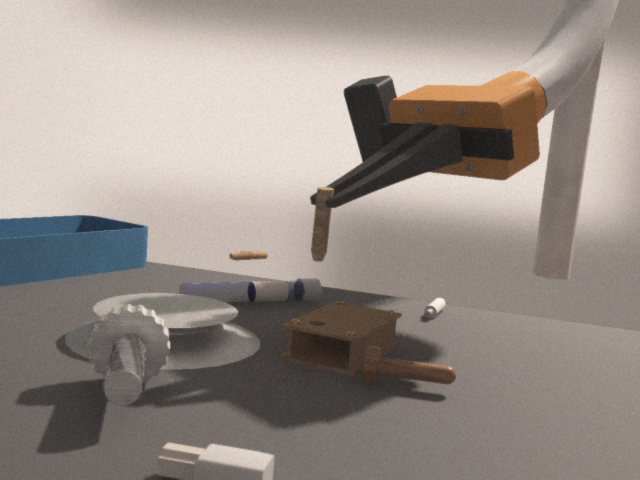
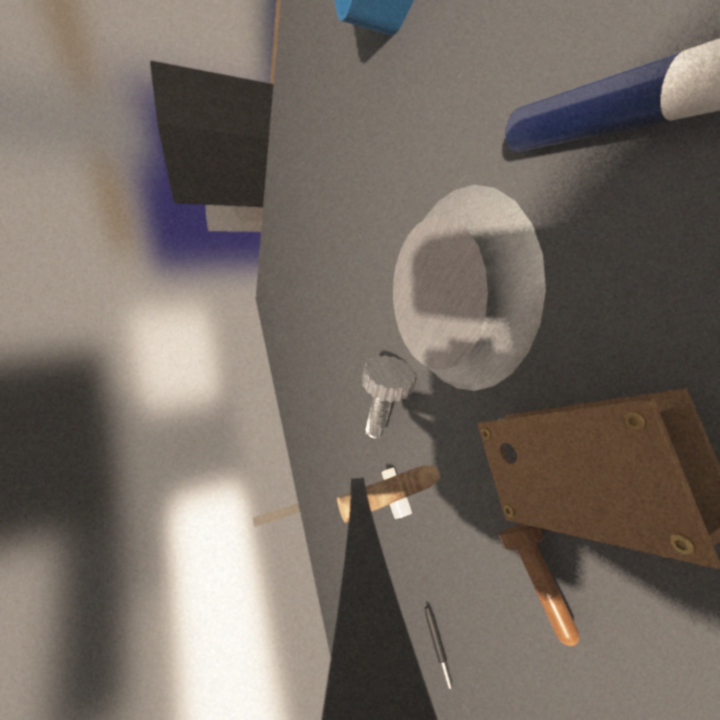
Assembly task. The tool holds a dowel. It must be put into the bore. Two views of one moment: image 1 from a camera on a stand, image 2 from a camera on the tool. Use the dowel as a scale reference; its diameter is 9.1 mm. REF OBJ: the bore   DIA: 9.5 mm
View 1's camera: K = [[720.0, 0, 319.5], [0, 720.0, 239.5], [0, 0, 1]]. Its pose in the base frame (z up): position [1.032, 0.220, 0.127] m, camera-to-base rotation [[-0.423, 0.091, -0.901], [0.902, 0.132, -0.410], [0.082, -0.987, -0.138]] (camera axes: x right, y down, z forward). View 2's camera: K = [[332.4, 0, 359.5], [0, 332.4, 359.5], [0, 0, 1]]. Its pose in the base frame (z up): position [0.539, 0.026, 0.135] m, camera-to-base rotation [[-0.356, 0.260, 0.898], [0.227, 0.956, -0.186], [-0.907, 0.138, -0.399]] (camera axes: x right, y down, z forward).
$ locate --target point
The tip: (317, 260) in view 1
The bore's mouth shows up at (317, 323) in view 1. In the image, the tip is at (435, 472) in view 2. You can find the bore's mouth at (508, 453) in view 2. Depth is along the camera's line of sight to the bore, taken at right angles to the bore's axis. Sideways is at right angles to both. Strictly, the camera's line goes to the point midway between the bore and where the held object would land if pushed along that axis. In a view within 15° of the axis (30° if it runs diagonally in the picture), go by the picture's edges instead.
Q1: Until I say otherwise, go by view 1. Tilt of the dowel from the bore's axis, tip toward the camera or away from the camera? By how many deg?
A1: away, 6°
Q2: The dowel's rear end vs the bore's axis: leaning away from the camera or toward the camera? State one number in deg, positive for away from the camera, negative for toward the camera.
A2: -6
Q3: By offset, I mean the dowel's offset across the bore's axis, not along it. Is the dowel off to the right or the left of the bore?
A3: It's off to the left.
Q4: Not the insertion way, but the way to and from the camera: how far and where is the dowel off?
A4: 2.1 mm too close to the camera
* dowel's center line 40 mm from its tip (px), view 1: (325, 191)
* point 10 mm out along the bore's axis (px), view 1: (318, 306)
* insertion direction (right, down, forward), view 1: [-0.08, 0.99, 0.14]
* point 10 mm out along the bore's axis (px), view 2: (491, 459)
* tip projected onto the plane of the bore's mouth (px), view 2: (502, 450)
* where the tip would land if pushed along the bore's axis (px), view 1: (312, 323)
